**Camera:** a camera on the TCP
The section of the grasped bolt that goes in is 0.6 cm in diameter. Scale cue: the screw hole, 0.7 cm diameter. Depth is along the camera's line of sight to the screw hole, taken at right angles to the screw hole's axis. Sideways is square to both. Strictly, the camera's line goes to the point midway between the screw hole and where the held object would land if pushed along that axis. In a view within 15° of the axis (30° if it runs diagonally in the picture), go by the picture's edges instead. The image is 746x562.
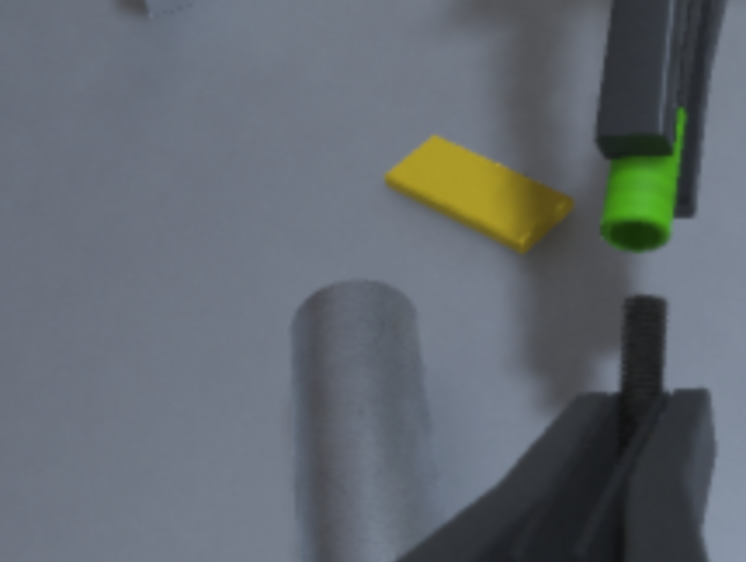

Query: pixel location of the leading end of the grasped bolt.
[646, 301]
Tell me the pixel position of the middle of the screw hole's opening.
[634, 235]
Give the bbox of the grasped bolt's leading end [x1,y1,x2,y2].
[623, 292, 668, 309]
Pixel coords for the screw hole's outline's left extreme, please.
[608, 233]
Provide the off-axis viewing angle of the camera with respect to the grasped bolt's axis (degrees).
68°
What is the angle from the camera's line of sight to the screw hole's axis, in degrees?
59°
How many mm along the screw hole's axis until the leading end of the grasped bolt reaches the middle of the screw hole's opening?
9.0 mm
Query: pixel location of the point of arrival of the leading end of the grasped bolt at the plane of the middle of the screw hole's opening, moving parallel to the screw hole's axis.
[652, 240]
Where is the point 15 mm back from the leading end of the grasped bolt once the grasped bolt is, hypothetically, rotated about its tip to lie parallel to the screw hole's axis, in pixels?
[636, 410]
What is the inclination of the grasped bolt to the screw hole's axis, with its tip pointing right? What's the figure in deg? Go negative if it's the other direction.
-2
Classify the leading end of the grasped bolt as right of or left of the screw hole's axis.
right
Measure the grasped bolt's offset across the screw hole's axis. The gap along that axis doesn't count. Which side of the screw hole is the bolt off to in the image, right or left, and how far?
Right, 2.4 mm
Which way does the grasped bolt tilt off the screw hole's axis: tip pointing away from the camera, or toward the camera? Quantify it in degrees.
toward, 6°
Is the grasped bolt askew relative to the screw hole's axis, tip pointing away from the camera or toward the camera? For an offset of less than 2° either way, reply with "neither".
toward
